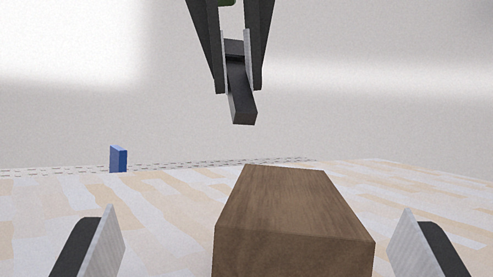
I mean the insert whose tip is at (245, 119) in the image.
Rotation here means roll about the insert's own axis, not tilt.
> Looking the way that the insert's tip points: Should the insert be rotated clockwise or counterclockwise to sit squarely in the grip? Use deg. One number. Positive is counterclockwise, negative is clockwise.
-11.6
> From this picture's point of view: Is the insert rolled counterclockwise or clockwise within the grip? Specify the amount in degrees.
clockwise, 11.6°
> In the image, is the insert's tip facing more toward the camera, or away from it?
toward
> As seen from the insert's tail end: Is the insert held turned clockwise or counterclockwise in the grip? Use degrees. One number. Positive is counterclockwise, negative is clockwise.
11.6
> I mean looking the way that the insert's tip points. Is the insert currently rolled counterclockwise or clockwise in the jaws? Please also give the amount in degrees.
counterclockwise, 11.6°
